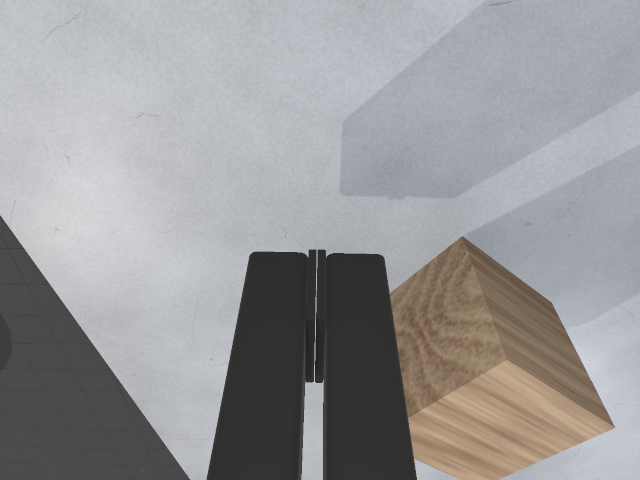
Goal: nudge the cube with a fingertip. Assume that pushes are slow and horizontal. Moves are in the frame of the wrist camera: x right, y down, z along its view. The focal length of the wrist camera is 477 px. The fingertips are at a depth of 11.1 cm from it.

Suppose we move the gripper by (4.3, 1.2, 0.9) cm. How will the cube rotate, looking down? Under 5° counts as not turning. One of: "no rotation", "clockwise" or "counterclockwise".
clockwise

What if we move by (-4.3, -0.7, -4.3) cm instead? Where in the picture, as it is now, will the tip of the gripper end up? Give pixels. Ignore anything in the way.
(9, 260)
